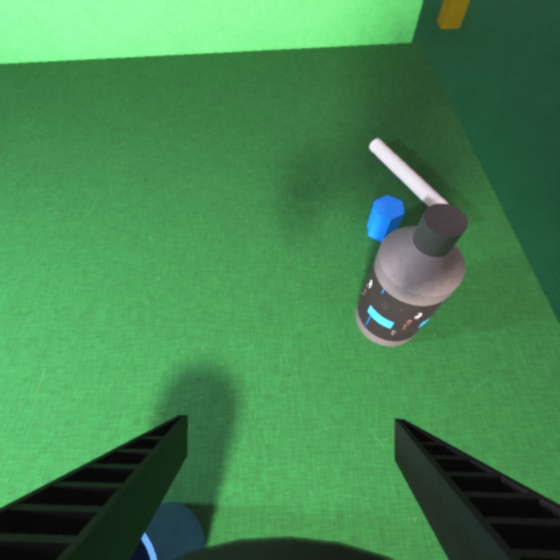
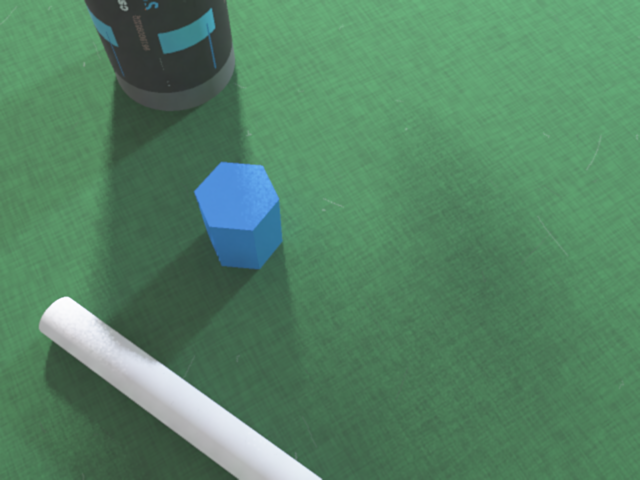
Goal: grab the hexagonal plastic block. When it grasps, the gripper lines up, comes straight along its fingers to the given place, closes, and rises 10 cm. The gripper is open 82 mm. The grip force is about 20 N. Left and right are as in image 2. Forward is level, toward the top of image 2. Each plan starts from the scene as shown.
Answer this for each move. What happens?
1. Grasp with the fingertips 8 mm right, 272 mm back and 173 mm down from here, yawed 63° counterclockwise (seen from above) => A finger hits the bottle on the way in.
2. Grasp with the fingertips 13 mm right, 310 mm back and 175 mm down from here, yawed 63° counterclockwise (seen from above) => A finger hits the hexagonal plastic block on the way in.
